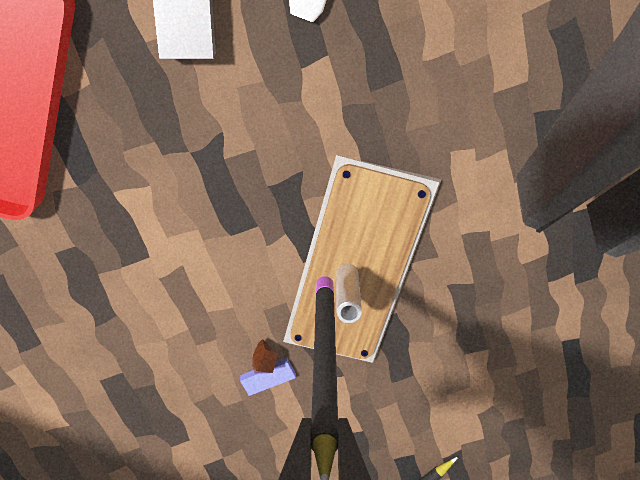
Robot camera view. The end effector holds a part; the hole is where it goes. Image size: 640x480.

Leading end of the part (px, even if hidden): [324, 283]
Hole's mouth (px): [349, 312]
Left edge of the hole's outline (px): [340, 313]
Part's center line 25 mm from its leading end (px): [324, 305]
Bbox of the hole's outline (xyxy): [340, 305, 357, 320]
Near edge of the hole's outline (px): [349, 305]
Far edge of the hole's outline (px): [349, 320]
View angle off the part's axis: 24°
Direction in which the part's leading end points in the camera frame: [0.01, -0.34, 0.94]
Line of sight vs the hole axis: 32°
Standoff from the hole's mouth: 6.5 mm
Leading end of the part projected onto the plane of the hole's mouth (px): [325, 277]
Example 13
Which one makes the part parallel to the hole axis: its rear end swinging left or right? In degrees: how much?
1° left
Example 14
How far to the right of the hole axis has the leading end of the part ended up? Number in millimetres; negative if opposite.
-12.4
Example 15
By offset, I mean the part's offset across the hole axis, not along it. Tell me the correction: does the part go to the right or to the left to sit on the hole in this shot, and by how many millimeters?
To the right, 12.4 millimeters
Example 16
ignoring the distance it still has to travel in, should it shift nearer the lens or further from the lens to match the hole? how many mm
further from the lens, 21.6 mm
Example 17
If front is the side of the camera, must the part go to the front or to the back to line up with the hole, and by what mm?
To the back, 21.6 mm.
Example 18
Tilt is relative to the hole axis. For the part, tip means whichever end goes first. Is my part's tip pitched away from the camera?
Yes.
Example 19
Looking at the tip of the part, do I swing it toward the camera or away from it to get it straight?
Toward
